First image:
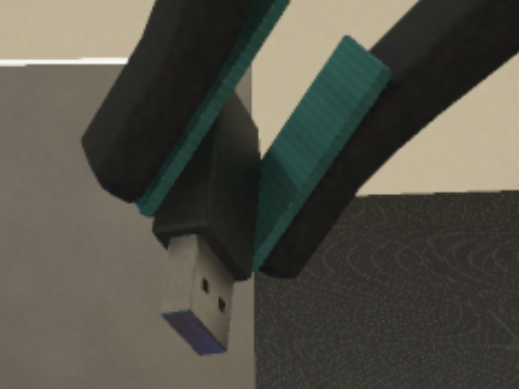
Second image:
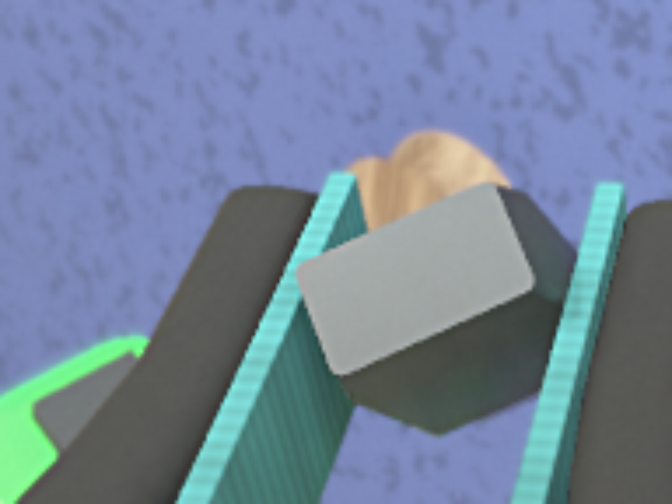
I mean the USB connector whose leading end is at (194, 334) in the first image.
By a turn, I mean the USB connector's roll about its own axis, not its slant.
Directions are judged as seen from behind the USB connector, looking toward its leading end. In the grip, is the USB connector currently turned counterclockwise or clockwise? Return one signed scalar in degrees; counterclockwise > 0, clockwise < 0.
28

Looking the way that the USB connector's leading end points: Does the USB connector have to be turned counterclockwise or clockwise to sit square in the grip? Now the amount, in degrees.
28 degrees clockwise
